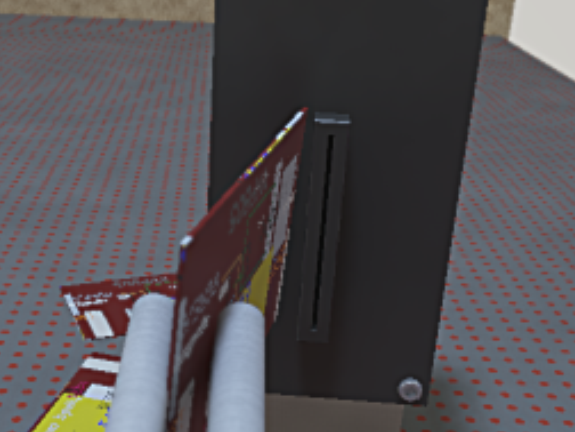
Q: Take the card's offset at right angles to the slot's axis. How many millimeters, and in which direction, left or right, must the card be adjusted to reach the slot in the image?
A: 8.1 mm, right
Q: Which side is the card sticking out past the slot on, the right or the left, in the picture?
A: left
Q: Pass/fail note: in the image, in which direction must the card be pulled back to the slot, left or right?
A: Right
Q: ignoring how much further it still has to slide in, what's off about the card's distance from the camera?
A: it's too close
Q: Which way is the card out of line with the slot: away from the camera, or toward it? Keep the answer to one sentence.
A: It is out of line toward the camera.
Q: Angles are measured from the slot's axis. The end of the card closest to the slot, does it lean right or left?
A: It leans right.
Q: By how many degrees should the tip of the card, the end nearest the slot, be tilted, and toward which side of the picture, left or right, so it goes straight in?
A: 12° to the left
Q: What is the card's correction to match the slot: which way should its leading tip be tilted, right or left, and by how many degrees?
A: Left, 12 degrees
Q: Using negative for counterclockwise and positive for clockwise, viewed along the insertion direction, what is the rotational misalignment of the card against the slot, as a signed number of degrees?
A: +4°
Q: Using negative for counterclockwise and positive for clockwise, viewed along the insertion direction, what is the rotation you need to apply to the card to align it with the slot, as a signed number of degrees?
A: -4°
